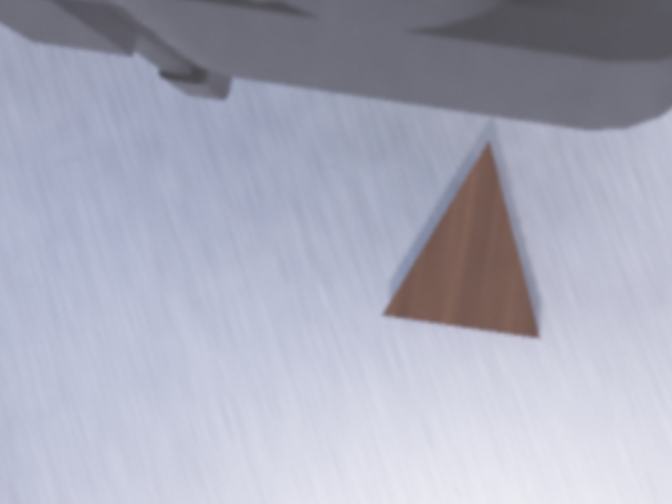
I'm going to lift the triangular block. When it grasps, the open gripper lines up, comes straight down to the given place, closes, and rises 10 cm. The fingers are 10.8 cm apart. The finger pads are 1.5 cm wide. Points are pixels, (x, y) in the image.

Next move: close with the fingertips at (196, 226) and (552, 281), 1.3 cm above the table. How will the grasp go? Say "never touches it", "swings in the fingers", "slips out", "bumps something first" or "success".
success
